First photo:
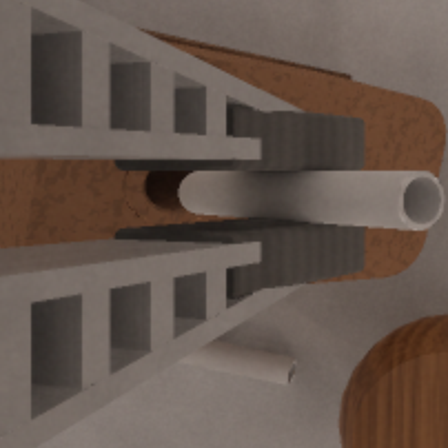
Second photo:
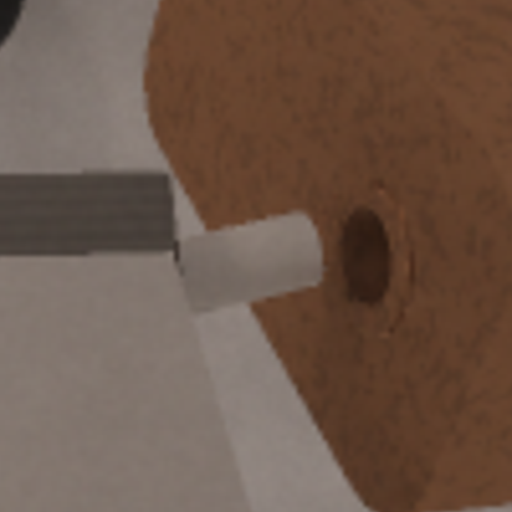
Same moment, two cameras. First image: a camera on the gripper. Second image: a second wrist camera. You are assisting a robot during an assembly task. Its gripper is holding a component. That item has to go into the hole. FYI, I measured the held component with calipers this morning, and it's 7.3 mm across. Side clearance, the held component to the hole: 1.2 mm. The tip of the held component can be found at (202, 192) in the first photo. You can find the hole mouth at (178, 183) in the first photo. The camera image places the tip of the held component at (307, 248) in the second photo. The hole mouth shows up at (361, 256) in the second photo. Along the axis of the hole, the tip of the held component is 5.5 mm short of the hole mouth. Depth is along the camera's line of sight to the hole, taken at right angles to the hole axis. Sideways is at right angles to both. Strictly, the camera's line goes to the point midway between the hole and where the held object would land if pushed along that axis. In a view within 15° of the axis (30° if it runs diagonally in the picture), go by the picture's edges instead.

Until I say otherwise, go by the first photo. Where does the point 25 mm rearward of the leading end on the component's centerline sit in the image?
(285, 195)
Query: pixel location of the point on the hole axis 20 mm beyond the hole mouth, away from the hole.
(236, 213)
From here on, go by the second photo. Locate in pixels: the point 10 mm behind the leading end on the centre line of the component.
(213, 270)
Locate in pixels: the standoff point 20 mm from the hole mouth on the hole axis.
(178, 266)
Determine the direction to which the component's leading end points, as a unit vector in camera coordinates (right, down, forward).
[0.95, -0.17, 0.27]
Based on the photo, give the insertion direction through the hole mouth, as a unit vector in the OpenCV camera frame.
[0.92, 0.03, 0.38]
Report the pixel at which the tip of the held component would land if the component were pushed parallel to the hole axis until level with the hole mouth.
(355, 245)
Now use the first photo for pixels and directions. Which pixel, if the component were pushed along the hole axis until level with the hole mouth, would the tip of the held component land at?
(187, 184)
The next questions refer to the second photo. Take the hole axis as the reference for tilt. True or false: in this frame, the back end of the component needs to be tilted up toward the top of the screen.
True
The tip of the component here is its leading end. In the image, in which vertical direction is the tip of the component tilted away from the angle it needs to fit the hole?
Up
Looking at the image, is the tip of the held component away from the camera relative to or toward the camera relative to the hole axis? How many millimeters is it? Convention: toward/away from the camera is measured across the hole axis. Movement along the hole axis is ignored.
1.0 mm away
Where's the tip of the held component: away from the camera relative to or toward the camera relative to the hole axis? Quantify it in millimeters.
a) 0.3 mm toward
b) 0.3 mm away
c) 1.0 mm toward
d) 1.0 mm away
d
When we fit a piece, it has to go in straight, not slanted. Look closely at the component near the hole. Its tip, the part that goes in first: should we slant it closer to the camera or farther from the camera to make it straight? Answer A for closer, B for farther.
B
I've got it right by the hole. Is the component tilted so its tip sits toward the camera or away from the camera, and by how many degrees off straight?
Tip toward the camera, 8°
